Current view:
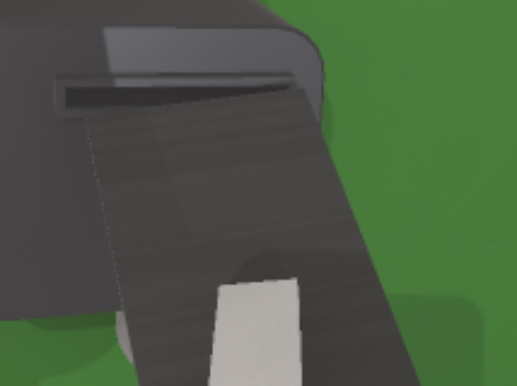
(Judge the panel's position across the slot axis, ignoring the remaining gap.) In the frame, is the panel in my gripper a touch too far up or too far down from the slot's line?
down
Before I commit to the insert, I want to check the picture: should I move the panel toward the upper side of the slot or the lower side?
Move it toward the upper side in the picture.
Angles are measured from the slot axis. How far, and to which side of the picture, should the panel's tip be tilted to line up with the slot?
2.9° to the left
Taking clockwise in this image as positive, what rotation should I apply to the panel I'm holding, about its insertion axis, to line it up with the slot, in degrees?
+8.5°
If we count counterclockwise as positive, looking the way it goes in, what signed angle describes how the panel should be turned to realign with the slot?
-8.5°
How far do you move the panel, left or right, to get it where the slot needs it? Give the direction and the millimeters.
1.9 mm left
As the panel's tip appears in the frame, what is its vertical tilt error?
Tip tilted up
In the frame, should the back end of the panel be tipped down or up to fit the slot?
up
